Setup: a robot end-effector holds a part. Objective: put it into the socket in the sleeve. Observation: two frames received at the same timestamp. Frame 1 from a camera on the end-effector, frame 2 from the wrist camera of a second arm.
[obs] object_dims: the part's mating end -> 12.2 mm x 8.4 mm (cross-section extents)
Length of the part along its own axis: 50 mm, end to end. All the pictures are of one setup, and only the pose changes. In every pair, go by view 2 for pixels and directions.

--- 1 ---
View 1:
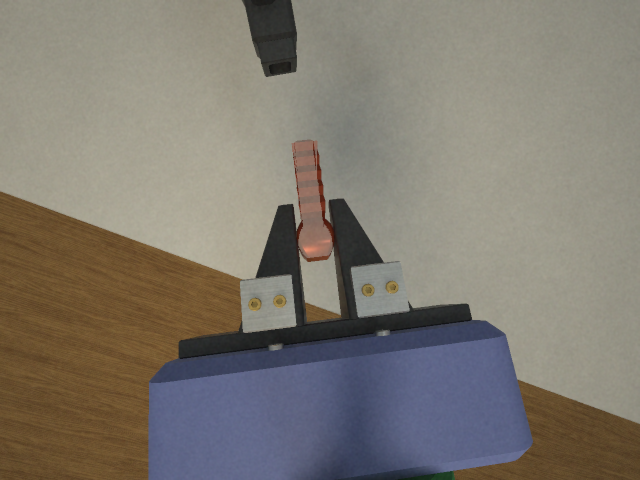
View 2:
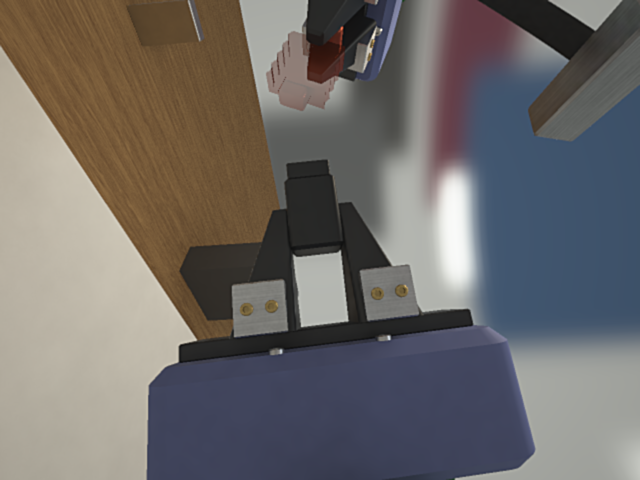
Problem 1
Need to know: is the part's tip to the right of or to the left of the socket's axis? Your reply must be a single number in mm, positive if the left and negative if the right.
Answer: 4
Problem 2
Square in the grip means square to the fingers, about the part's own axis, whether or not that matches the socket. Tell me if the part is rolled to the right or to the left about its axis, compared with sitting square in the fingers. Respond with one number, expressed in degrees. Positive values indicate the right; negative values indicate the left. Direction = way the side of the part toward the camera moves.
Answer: 0
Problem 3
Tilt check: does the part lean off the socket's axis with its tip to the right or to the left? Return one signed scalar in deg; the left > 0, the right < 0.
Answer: 27
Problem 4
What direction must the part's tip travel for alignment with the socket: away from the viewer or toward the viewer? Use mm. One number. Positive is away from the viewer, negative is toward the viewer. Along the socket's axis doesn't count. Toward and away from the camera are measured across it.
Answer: 4
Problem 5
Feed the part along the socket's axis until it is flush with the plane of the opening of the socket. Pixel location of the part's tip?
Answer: [298, 165]

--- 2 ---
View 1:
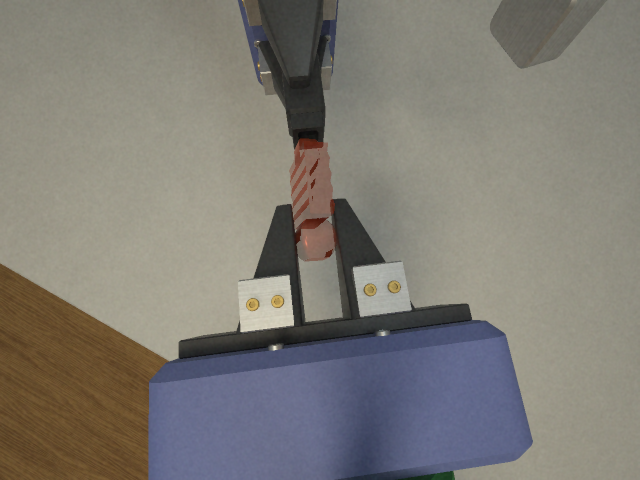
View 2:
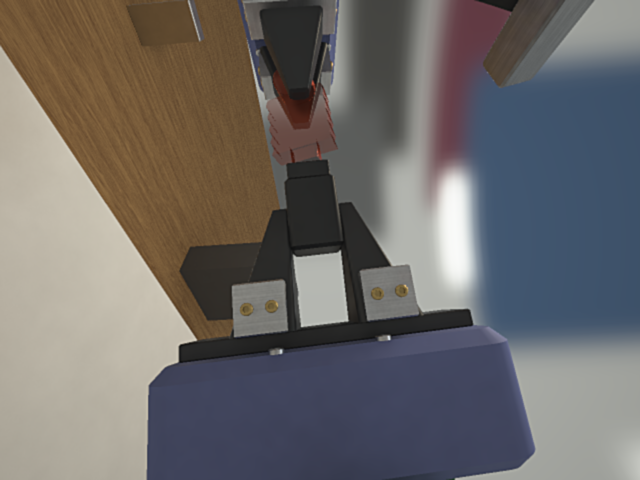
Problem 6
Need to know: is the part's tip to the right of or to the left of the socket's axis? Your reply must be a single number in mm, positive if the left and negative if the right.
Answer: 0
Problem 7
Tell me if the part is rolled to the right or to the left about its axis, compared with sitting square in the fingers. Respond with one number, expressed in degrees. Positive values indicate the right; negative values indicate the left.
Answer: -16
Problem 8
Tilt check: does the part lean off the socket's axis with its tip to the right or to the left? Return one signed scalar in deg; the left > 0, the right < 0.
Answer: -2
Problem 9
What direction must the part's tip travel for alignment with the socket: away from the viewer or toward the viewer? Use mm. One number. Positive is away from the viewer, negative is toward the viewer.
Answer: -2
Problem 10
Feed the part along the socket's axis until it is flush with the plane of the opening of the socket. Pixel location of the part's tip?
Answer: [308, 170]
